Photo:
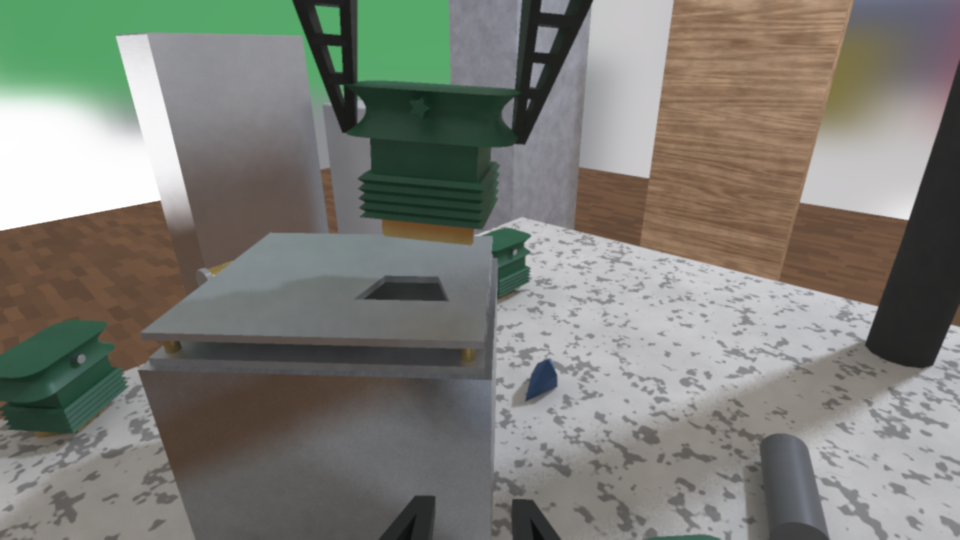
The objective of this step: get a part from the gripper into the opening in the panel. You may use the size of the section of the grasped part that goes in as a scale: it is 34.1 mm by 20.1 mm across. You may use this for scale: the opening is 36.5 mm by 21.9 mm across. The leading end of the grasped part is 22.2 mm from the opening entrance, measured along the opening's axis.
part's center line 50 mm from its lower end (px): (435, 94)
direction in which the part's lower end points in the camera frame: [-0.05, 0.91, 0.41]
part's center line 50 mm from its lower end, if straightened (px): (428, 94)
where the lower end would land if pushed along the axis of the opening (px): (436, 284)
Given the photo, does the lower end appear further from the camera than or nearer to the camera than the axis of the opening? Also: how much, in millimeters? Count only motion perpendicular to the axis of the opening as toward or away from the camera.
further, 1.1 mm
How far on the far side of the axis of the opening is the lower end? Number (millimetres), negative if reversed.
1.1
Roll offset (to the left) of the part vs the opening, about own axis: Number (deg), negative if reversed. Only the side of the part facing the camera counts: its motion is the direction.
6.6
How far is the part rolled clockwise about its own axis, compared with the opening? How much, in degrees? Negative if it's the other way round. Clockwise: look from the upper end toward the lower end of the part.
6.6
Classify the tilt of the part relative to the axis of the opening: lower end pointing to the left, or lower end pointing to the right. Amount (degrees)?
left, 2.9°
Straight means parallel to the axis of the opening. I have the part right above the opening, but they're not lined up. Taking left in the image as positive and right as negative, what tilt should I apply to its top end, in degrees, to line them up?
2.9°
